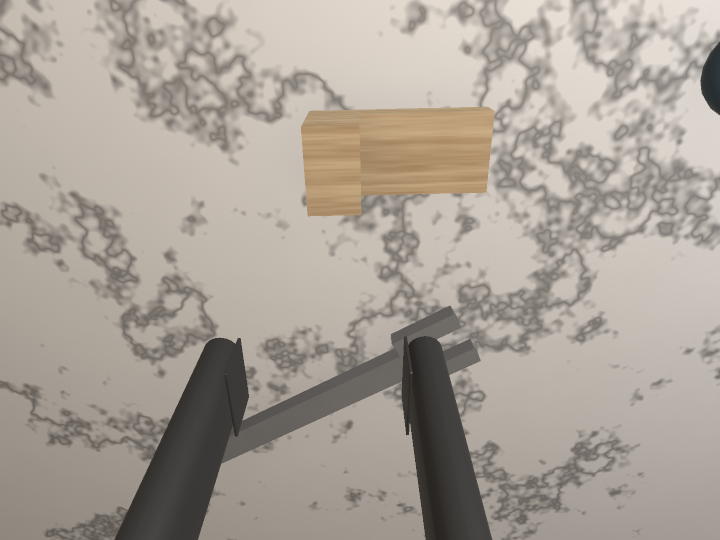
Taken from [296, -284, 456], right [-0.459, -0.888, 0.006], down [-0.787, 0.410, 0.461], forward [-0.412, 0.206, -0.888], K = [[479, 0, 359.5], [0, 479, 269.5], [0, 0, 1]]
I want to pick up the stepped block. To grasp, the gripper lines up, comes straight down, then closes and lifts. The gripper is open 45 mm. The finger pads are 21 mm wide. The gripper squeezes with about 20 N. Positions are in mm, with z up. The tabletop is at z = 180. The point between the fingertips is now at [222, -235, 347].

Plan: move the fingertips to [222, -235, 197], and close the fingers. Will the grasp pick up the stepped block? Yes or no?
Yes

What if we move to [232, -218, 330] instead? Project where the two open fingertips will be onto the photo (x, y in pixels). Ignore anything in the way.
[191, 331] and [333, 330]

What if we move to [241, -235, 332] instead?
[220, 290] and [371, 289]
